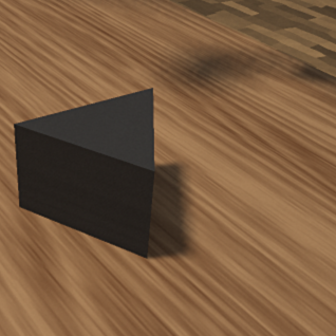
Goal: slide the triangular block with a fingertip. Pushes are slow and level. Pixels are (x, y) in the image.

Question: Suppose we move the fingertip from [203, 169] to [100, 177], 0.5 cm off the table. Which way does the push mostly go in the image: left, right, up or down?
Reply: left

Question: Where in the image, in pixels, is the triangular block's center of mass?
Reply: [105, 167]

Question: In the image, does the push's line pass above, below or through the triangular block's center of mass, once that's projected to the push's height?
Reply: Above it

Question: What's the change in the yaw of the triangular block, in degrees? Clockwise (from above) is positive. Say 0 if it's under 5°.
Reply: -25
